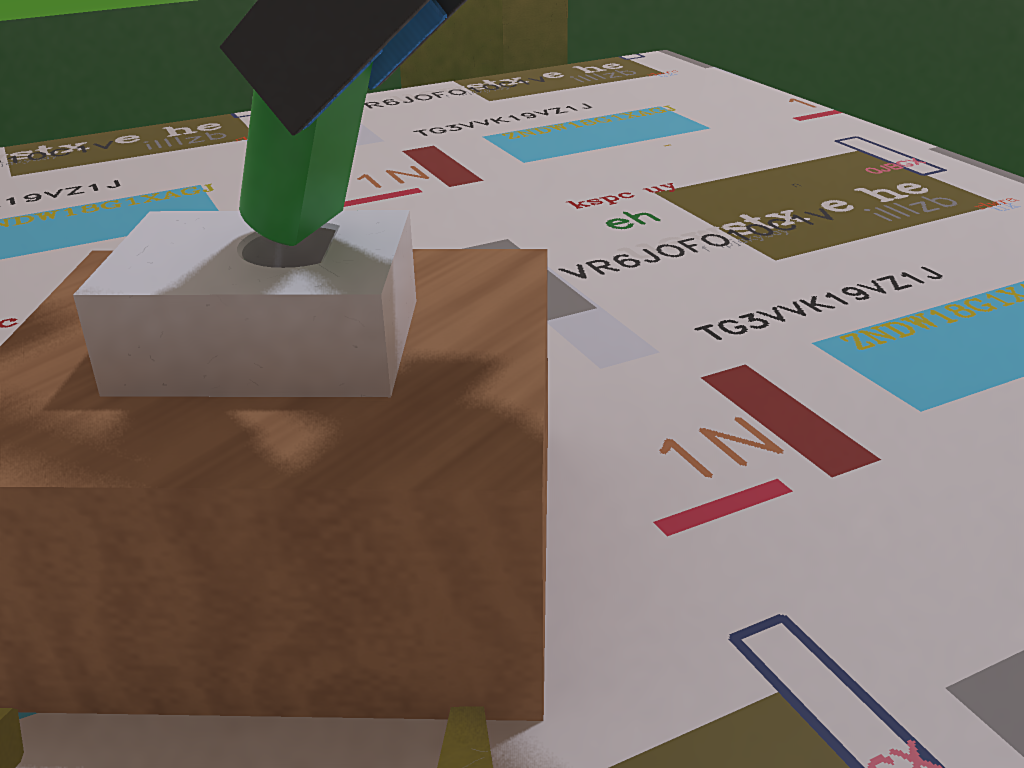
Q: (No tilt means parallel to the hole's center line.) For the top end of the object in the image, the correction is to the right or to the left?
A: left
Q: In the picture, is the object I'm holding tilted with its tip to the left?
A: Yes
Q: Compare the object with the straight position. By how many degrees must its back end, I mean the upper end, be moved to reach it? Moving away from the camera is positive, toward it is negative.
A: +14°
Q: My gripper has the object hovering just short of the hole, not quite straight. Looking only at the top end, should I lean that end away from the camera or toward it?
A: Away from the camera.
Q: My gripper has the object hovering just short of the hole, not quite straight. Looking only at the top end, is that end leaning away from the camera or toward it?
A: Toward the camera.
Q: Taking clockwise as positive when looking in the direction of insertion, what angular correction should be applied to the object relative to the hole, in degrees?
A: -21°
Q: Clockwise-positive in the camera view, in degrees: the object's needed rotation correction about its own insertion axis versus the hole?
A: -21°
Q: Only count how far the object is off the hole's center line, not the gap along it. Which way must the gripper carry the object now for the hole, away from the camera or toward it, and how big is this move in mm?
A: Toward the camera, 1 mm.
